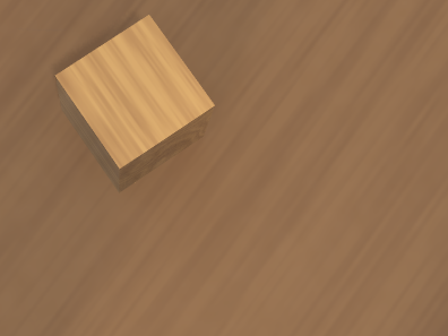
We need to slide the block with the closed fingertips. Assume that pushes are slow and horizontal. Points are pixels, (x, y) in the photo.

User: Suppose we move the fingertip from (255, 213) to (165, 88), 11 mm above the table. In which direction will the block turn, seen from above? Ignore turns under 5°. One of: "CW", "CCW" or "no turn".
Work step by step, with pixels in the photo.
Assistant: In the photo, it goes mostly up.
The center of mass is at (133, 107). Projected to the push's height, it's at (133, 113).
The push's line passes right of the center of mass.
Pushing up, right of the center of mass, turns it counterclockwise.
Answer: CCW
